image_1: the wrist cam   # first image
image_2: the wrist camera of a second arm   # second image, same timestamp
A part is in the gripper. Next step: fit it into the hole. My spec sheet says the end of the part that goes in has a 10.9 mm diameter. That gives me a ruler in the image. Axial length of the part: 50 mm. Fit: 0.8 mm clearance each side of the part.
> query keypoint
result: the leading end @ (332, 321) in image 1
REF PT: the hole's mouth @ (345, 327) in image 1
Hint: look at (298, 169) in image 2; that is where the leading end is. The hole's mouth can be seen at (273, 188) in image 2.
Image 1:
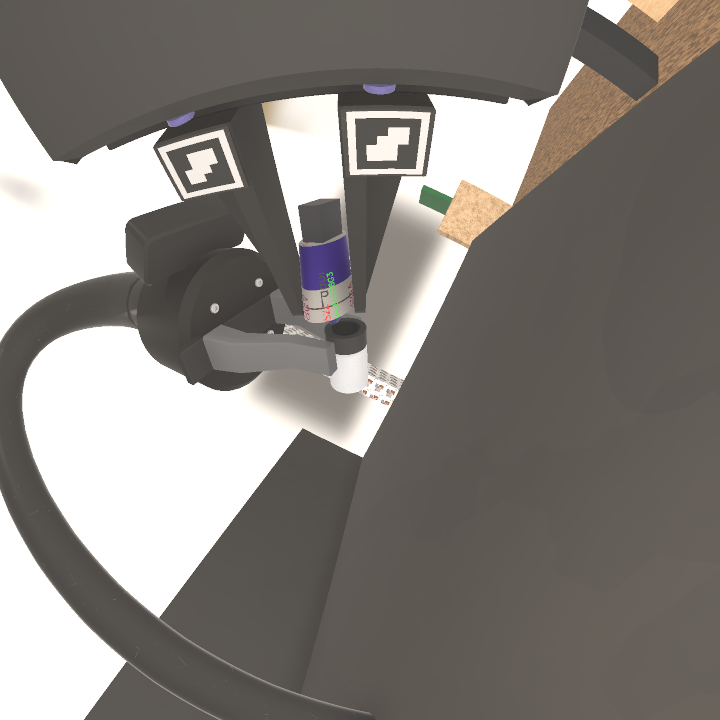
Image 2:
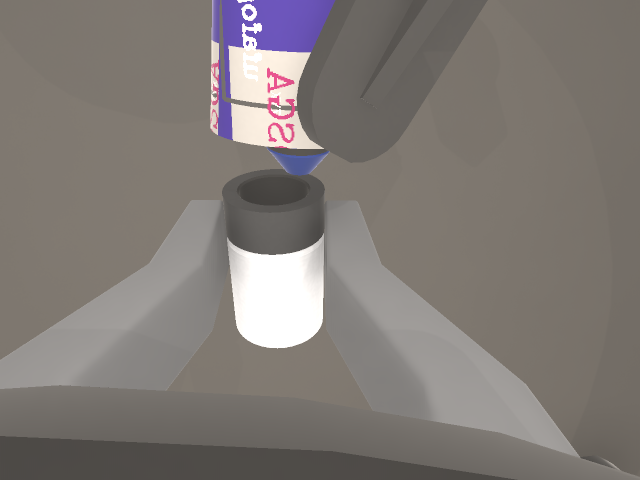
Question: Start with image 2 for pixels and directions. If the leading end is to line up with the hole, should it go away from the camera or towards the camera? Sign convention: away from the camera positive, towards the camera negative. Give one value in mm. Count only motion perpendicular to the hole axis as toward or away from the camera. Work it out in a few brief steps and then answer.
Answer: Image 2: leading end at (298, 169), hole at (273, 188)
Image 1: leading end at (332, 321), hole at (345, 327)
Let g be the gap along the axis, d the offset away from image 2's camera, and s the offset to the right in image 2
s ≈ 4.5 mm
In image 2 it looks 3.0 mm out along the axis: 0.91 g + 0.42 d - 0.01 s = 3.0
In image 1 it looks -5.0 mm across the axis (right is positive): 0.88 d - 0.48 s = -5.0
Solving: g = 4.8 mm, d = -3.2 mm
Answer: 3.2

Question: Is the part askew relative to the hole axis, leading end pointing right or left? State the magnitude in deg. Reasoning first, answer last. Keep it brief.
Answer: Leading end at (298, 169)
20 mm back along its center line: (301, 43)
If it were straight, that would be at (296, 42)
The difference has a component of 4.3 px right
At about 6.81 px/mm, that's 4.3 / 6.81 = 0.6 mm
Its tail end leans asin(0.6 / 20) = 2° that way, so its leading end points left
Answer: 2 degrees left
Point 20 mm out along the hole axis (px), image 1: (342, 285)
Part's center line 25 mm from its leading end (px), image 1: (326, 265)
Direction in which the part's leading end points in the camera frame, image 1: [0.06, 0.79, 0.60]
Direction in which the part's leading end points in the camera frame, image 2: [-0.04, 0.85, 0.52]
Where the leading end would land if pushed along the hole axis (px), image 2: (299, 196)
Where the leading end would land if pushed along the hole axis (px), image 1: (333, 331)
